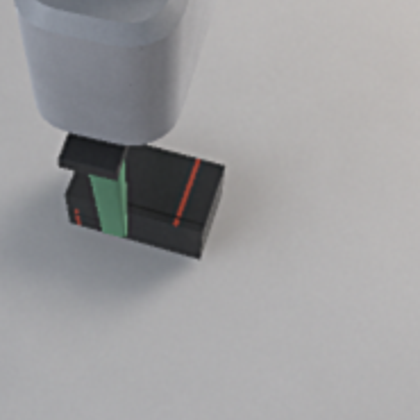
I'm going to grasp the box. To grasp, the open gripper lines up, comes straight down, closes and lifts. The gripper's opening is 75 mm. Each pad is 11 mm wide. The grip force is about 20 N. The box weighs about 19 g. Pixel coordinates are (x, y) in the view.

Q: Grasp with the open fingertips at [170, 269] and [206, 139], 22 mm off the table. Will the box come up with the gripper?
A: Yes.
